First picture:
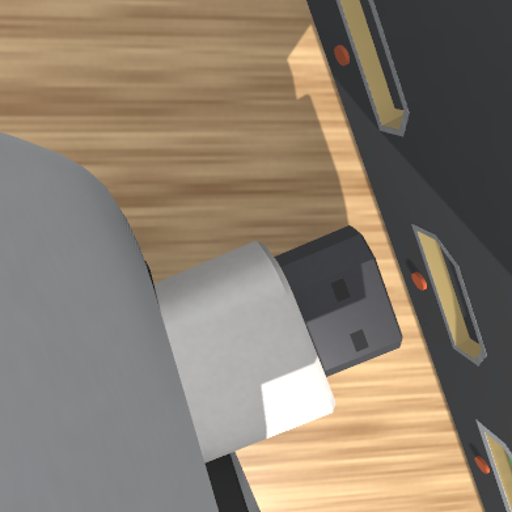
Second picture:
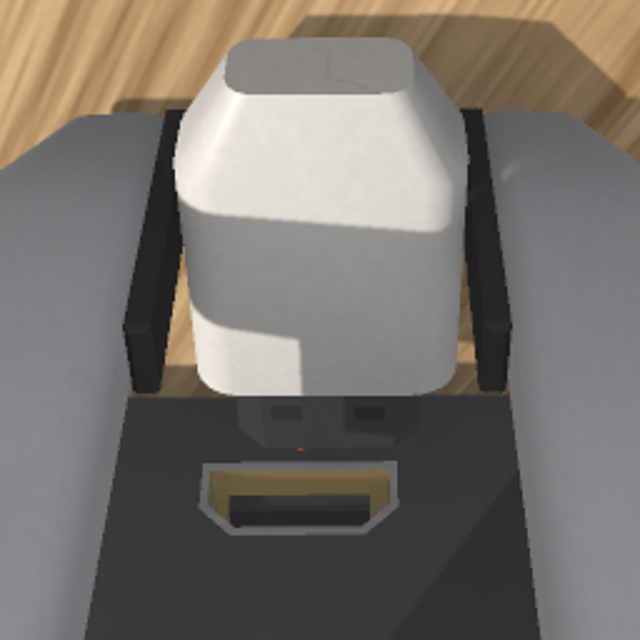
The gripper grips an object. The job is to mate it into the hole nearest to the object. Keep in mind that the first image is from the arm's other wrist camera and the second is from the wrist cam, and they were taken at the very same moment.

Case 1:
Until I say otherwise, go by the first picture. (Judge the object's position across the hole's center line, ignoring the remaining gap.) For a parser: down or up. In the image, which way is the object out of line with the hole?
up

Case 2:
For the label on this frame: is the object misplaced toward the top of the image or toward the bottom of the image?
Top

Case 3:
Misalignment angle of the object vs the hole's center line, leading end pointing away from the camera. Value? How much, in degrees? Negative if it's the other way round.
-5

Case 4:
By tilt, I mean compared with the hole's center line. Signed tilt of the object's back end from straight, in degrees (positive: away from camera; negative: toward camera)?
+5°

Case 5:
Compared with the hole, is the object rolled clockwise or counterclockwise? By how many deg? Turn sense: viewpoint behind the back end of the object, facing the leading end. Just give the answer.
0°

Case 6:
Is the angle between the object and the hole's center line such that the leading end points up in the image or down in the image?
down

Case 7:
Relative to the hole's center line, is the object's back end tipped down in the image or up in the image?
up

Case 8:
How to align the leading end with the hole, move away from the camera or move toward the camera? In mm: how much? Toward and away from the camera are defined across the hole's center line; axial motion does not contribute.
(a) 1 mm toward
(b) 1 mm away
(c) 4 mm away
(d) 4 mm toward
a

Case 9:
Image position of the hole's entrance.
(452, 299)

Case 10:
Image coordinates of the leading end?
(380, 289)

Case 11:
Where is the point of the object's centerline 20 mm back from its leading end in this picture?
(201, 363)

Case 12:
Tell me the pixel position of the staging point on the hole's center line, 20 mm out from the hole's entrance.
(273, 388)

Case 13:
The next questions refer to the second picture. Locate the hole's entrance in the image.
(298, 497)

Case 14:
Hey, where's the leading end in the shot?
(329, 425)

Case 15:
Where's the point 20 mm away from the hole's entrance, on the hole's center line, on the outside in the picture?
(285, 349)

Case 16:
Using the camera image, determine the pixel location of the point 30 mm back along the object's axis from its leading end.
(321, 125)

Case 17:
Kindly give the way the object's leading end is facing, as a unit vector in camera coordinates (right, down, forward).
[0.01, 0.82, 0.57]

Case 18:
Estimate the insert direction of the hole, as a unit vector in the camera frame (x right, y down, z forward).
[0.02, 0.75, 0.66]

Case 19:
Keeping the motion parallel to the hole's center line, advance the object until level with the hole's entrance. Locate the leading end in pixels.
(331, 461)

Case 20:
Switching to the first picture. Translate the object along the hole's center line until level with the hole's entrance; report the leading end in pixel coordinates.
(426, 267)

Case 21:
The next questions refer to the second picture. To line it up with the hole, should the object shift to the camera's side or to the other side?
the camera's side

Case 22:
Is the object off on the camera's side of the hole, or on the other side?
the other side
